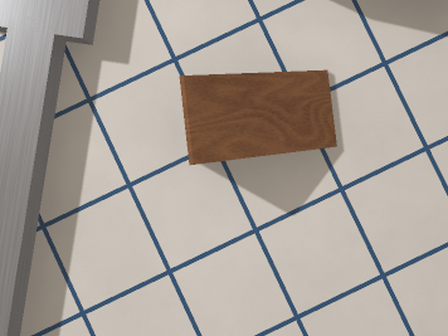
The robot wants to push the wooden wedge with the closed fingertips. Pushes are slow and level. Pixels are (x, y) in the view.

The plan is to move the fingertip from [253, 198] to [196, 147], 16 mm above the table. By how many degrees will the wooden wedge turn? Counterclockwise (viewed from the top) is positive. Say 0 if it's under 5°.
-26
